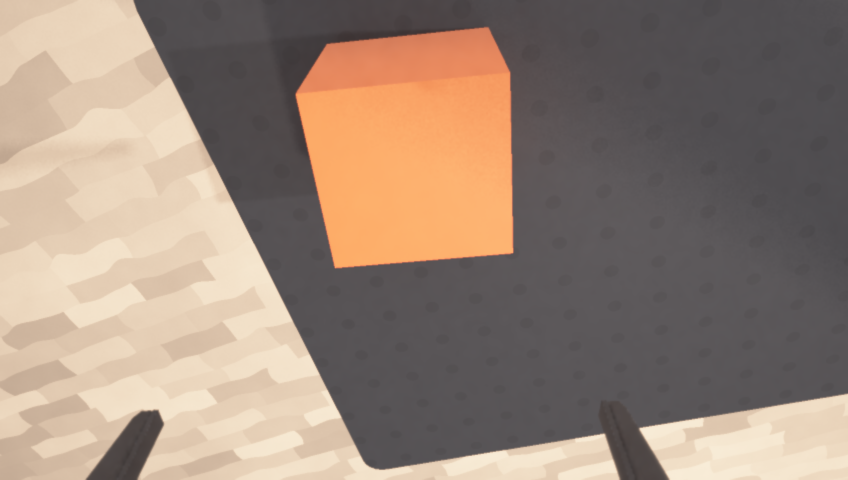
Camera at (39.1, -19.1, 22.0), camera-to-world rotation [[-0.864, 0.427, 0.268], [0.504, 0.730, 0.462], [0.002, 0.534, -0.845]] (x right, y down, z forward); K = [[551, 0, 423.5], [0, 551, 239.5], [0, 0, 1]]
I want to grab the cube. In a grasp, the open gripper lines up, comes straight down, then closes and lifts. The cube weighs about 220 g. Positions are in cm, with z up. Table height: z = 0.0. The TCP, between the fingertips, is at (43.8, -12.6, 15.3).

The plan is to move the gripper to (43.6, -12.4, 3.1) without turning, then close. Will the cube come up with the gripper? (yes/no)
yes

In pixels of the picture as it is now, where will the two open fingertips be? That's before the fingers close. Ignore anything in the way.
(303, 151) and (517, 145)

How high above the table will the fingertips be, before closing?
3.1 cm
